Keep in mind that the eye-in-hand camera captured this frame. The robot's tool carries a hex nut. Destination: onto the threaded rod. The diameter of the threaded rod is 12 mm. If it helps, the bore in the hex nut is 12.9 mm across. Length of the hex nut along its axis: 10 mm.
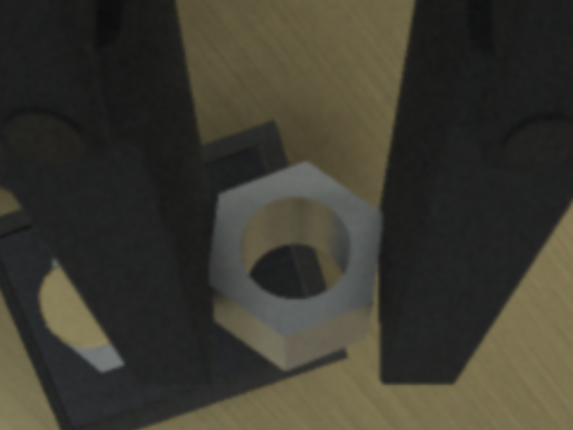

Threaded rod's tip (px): x=82, y=303
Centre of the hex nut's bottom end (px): x=295, y=290
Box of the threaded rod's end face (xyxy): [39, 258, 126, 347]
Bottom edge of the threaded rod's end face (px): x=86, y=347
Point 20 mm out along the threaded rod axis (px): x=48, y=302
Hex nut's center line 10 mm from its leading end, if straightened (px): x=300, y=288
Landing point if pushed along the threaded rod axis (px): x=292, y=291
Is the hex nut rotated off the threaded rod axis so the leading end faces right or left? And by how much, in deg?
Right, 2.7 deg
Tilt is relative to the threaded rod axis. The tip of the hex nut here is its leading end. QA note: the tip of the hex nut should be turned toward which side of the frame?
Left
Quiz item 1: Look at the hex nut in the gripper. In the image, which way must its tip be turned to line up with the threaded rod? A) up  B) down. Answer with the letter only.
A
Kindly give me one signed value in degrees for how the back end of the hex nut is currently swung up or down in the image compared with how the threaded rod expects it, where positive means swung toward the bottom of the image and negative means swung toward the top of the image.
-26.4°
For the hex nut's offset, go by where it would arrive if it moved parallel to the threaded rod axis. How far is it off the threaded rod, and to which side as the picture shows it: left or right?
28.4 mm to the right
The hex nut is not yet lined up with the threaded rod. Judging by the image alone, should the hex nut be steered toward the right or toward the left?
Toward the left
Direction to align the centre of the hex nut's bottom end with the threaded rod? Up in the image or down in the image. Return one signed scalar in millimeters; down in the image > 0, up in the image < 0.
1.6
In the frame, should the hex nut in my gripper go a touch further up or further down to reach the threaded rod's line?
down
